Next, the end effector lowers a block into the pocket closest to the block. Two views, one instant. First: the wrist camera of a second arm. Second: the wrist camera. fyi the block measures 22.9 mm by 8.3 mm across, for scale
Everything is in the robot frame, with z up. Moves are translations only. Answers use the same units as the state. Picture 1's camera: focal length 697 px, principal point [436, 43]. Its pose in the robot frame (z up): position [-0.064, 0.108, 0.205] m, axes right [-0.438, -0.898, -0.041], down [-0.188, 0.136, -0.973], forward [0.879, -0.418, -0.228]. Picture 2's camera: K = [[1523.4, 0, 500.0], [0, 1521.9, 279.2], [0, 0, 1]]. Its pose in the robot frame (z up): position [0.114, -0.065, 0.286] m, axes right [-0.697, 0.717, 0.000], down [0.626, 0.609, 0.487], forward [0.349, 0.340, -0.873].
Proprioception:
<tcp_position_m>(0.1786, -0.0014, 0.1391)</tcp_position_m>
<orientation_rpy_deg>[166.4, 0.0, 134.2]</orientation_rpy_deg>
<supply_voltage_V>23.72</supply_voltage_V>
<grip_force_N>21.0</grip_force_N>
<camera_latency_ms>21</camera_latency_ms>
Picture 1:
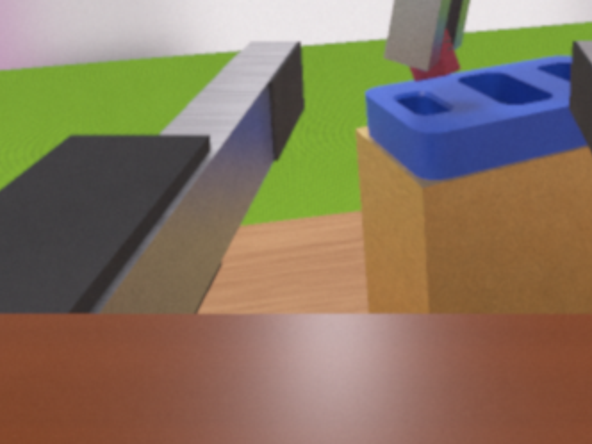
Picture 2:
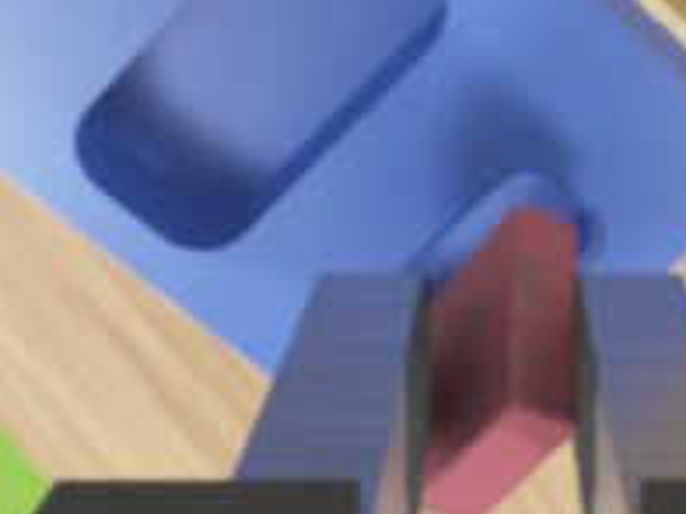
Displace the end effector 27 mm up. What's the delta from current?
(0.0000, 0.0000, 0.0270)
